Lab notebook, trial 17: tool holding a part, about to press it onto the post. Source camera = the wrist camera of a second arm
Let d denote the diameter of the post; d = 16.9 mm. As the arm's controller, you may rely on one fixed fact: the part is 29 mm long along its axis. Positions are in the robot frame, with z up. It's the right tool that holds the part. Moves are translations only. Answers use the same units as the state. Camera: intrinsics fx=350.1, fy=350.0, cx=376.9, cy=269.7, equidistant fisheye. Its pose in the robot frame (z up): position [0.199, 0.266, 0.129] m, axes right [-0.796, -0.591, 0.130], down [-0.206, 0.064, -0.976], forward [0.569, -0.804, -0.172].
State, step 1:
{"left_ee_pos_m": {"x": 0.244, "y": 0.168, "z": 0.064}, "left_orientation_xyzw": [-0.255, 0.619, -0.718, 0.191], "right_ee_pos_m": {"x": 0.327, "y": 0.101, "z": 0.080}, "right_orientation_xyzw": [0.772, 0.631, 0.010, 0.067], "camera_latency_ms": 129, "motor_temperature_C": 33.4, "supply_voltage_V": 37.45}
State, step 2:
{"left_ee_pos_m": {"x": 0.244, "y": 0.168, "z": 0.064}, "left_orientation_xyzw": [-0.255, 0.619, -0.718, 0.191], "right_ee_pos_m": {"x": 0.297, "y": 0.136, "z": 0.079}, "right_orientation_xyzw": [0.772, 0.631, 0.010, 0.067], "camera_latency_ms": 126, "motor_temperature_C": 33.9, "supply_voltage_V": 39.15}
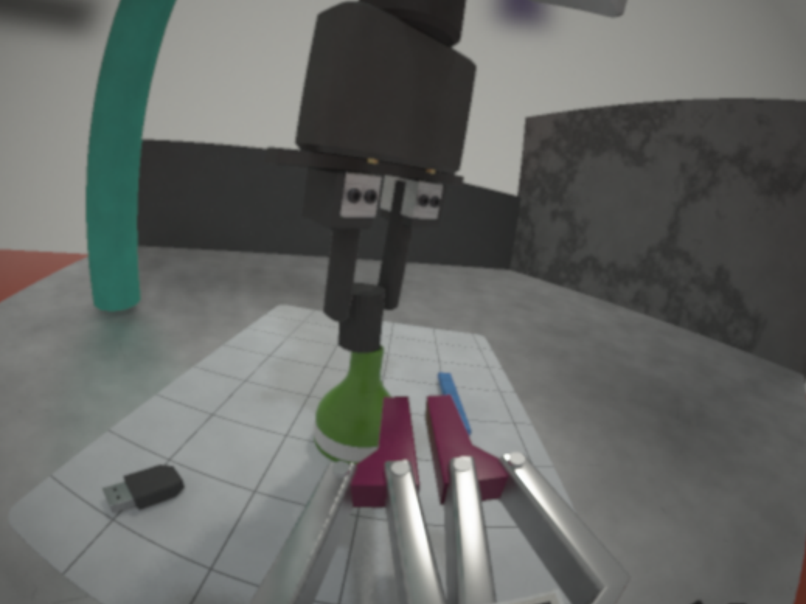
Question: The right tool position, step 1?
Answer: {"x": 0.327, "y": 0.101, "z": 0.080}
